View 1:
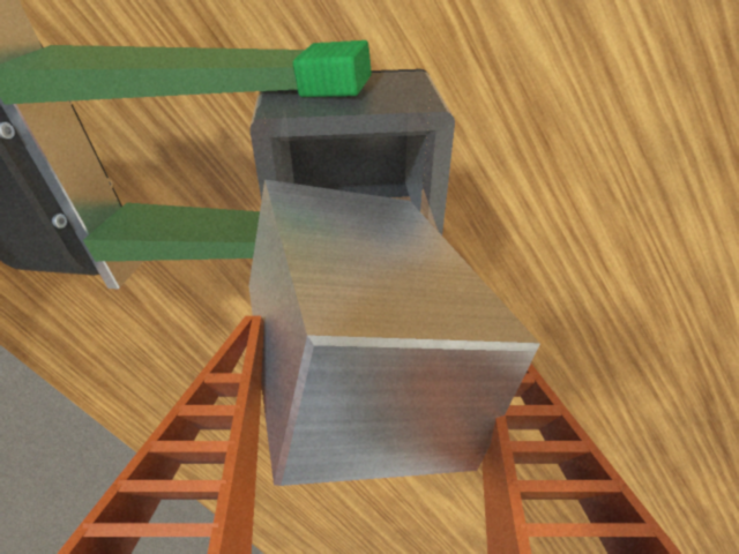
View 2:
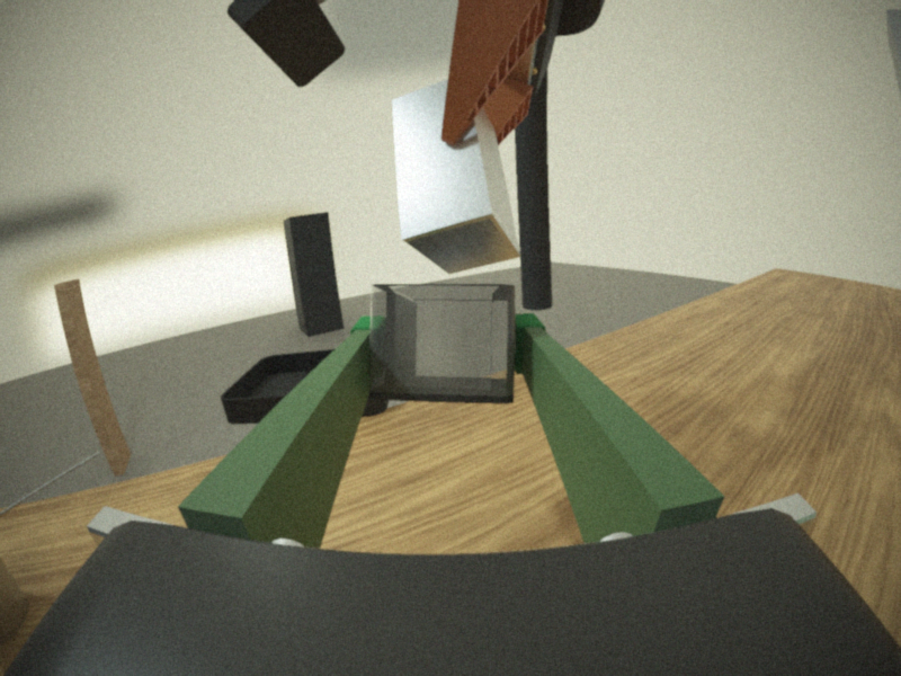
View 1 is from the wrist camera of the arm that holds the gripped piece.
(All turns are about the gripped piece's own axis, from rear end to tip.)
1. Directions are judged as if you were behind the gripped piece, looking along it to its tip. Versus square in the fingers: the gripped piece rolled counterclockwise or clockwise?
Clockwise
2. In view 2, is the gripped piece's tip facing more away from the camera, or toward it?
Toward
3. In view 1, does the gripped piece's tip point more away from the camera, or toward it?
Away
